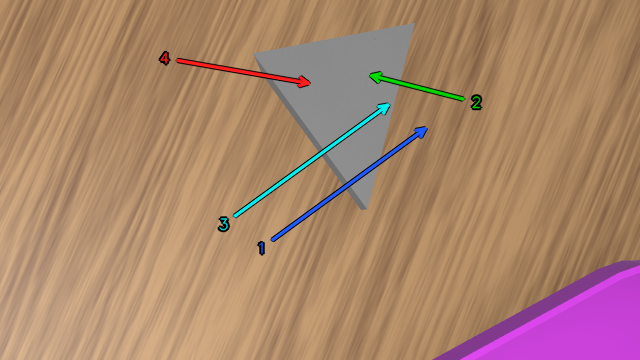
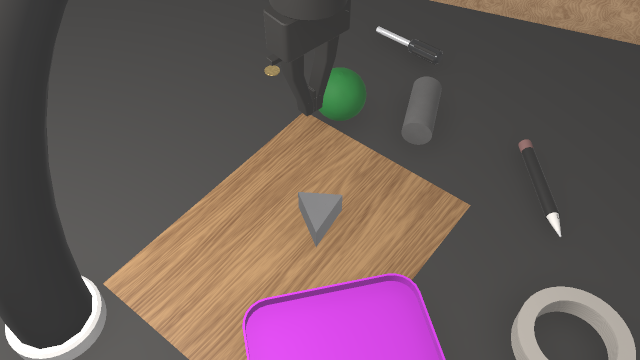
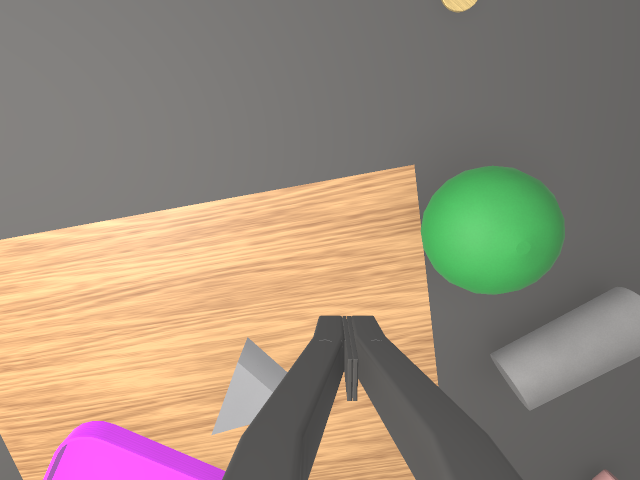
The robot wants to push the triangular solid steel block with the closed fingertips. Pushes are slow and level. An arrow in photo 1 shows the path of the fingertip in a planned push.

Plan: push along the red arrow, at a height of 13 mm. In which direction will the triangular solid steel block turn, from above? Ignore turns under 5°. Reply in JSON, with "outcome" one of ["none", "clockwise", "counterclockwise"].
{"outcome": "clockwise"}
